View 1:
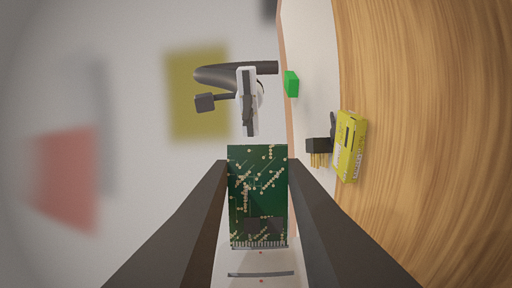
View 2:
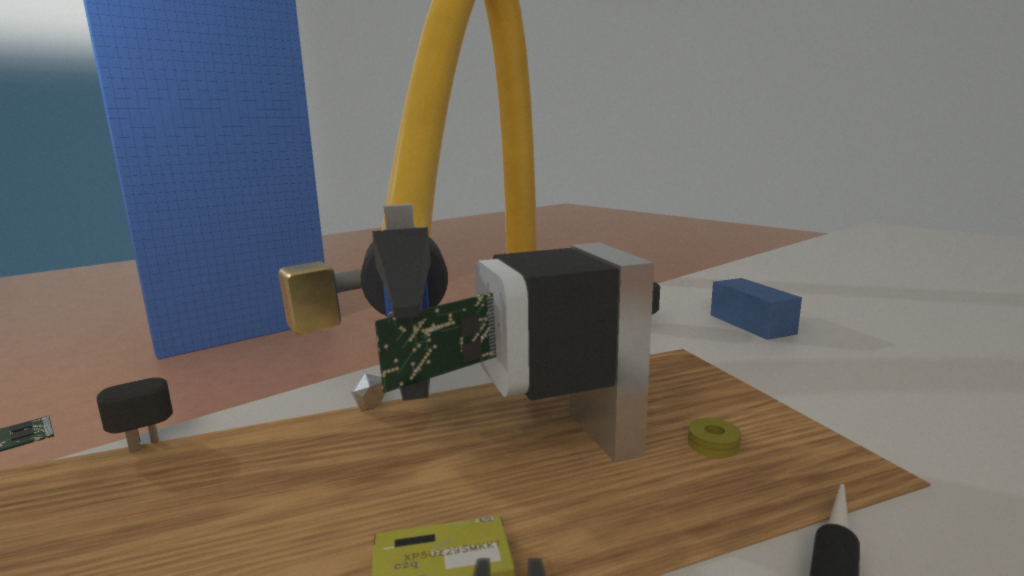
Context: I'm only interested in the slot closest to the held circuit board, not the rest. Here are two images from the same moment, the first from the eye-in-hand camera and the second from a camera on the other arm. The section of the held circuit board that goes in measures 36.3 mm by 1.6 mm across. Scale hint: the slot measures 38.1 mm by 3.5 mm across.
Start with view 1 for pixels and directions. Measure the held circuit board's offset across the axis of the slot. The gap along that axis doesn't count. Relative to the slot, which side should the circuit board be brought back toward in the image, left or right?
Right
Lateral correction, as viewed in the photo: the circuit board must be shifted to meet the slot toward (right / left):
Right
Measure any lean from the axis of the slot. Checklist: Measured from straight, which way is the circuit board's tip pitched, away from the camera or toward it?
The tip is pitched 17° toward the camera.
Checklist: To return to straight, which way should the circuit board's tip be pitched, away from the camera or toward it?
The tip should be pitched 17° away from the camera.
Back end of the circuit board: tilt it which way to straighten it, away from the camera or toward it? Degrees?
Toward the camera, 17°
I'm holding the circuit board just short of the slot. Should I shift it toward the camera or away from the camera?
I should shift it away from the camera.
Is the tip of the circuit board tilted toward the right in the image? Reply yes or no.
no
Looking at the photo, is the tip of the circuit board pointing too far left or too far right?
It's pointing too far left.
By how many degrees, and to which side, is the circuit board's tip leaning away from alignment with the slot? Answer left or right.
2 degrees, left
